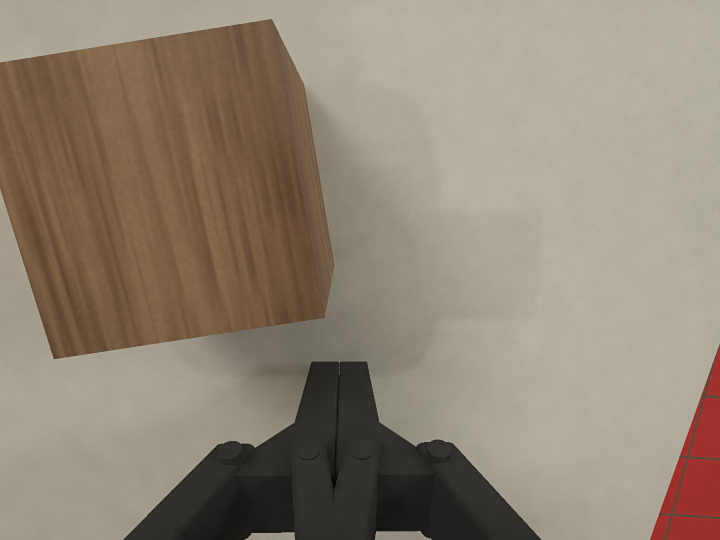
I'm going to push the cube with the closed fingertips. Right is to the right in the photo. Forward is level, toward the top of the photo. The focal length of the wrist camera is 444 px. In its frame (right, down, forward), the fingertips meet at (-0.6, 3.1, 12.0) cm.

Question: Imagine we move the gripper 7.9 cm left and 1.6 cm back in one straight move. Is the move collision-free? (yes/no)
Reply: yes

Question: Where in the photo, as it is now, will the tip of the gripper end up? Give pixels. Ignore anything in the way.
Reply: (52, 442)

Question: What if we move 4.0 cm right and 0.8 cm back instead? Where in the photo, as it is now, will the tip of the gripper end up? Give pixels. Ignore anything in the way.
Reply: (486, 411)
